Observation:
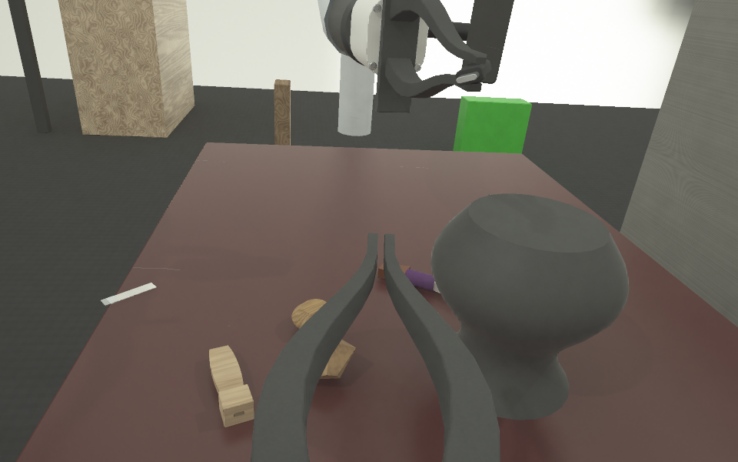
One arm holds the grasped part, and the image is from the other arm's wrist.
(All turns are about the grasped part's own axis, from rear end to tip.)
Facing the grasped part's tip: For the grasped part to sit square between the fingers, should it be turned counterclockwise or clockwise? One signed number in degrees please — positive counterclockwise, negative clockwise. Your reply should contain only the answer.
-20
